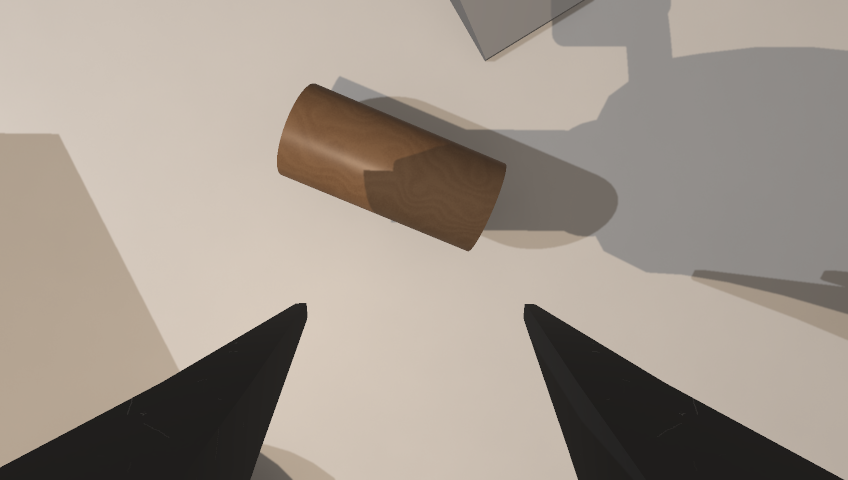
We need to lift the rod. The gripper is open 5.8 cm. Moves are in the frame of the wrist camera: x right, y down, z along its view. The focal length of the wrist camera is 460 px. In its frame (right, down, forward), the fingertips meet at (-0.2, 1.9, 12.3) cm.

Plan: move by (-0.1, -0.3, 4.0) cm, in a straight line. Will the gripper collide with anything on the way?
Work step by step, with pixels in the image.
Path of the gripper's tip: (415, 310) to (416, 284)
Height above the table: 10.2 cm to 6.2 cm
Nothing is in the way.
Answer: No.
